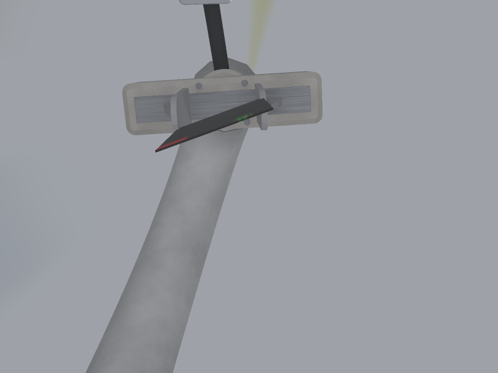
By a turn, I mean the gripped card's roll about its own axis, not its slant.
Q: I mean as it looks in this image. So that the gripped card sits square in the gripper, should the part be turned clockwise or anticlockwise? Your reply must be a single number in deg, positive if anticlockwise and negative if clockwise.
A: -16
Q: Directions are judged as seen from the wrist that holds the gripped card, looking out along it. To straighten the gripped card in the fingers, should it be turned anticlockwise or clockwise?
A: anticlockwise
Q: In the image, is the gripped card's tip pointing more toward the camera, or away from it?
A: toward
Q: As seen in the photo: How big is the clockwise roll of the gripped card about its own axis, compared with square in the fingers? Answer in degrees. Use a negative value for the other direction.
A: -16
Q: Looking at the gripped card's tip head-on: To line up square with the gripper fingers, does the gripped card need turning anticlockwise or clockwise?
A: clockwise
